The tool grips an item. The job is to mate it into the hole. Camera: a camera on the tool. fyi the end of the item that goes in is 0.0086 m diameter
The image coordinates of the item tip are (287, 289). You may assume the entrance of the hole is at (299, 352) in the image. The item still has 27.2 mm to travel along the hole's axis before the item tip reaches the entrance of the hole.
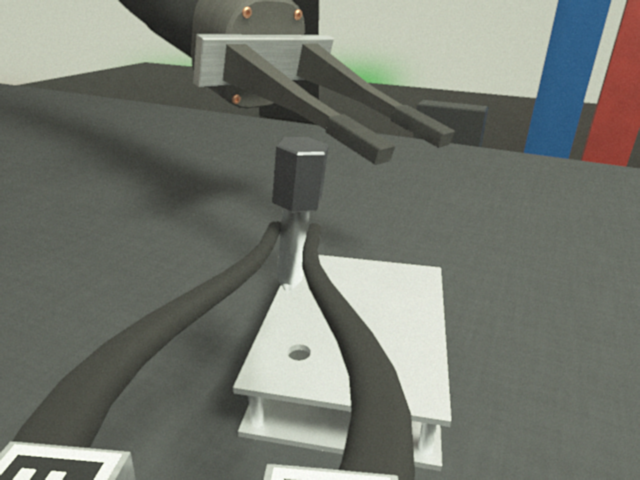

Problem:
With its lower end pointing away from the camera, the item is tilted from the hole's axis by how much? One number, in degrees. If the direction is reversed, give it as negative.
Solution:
1
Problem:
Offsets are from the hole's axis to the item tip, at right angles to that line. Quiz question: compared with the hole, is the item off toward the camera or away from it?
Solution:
Away from it
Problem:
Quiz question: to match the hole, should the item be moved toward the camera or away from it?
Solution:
Toward it
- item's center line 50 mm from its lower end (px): (302, 149)
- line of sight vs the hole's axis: 48°
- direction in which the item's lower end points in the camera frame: [-0.12, 0.86, 0.49]
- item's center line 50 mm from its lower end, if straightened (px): (283, 147)
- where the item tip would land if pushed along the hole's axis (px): (289, 350)
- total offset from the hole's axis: 4 mm
